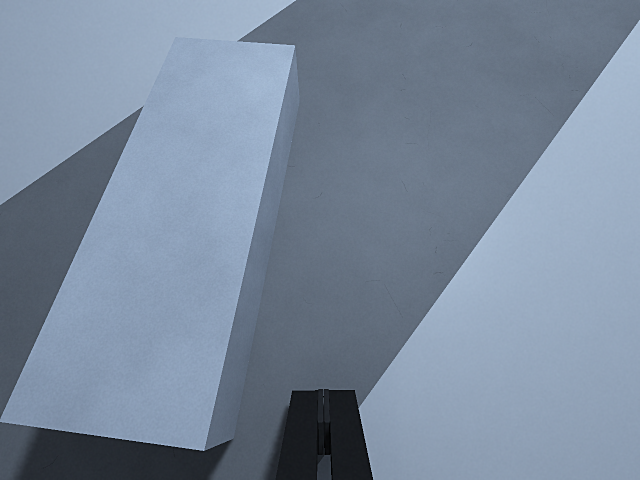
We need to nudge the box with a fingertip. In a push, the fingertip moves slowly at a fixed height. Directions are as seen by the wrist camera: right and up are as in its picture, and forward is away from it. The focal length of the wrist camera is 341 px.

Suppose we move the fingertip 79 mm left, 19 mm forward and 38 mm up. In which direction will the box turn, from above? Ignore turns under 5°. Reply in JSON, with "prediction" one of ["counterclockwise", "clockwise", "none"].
{"prediction": "clockwise"}

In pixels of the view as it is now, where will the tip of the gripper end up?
(155, 303)

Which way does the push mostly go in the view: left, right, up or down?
left

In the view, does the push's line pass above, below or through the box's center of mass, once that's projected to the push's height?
Below it

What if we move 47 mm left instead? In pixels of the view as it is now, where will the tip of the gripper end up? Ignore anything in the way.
(210, 403)
